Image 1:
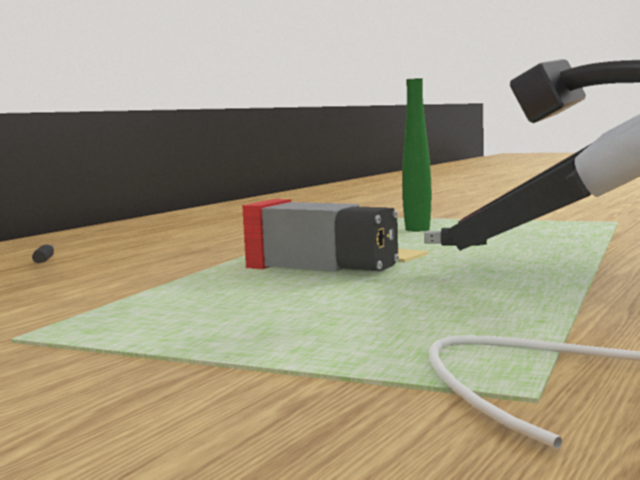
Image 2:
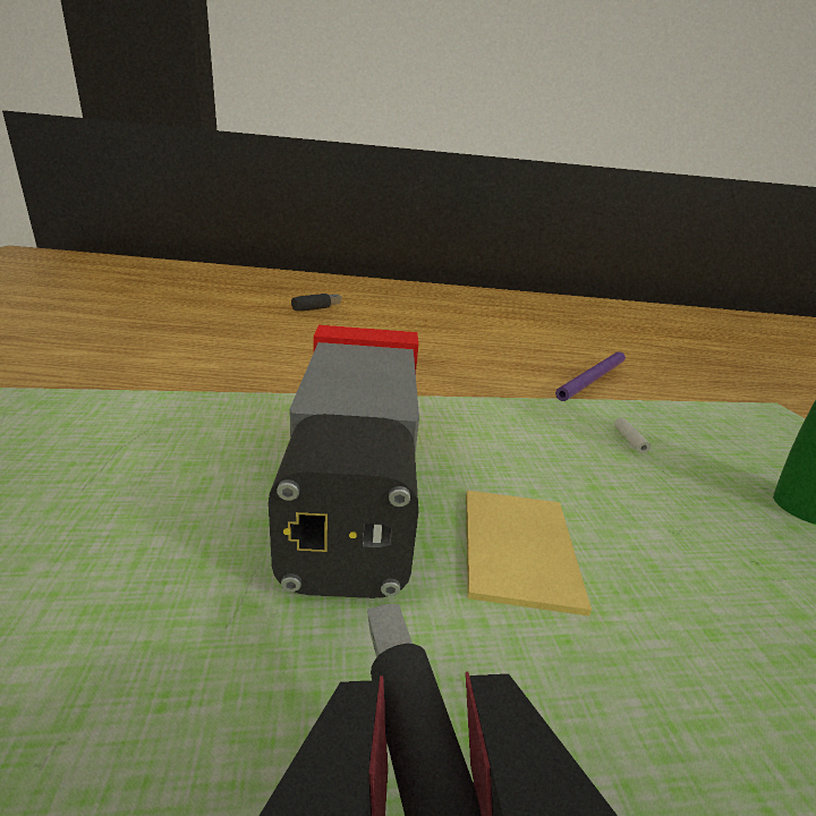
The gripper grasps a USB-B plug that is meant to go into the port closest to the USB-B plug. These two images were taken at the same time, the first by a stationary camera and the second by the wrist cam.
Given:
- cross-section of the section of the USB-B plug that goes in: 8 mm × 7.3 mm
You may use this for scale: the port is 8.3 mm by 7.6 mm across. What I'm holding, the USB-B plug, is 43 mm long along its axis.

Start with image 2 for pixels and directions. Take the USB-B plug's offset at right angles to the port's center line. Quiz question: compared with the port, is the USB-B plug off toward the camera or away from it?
Away from it
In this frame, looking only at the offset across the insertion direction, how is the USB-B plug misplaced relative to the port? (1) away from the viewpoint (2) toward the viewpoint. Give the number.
1
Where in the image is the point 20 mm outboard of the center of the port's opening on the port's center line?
(374, 595)
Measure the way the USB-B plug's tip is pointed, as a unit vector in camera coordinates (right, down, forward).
[-0.28, -0.45, 0.85]
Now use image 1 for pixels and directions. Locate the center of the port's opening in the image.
(391, 234)
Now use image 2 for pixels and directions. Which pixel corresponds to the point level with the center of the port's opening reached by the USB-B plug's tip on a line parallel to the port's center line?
(386, 540)
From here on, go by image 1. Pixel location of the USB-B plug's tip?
(424, 236)
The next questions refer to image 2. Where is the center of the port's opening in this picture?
(377, 536)
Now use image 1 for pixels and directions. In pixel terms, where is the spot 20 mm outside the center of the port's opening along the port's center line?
(417, 235)
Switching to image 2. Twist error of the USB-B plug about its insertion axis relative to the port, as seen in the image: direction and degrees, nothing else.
counterclockwise 8°
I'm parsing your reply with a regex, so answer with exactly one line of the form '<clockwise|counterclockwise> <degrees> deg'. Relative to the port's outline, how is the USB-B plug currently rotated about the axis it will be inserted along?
counterclockwise 8 deg
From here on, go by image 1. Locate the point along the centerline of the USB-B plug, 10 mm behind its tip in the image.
(438, 236)
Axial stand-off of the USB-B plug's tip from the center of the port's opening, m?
0.0246 m
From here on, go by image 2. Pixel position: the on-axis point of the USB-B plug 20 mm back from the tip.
(409, 701)
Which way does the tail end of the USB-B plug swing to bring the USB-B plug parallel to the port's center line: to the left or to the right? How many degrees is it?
16° left
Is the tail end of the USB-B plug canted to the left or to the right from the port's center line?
right
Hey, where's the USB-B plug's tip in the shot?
(383, 616)
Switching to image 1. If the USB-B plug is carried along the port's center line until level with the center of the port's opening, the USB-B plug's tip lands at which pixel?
(393, 235)
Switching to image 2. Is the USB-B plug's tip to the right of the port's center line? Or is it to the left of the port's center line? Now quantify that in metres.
0.0024 m right
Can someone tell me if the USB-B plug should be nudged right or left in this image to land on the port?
It should be nudged left.
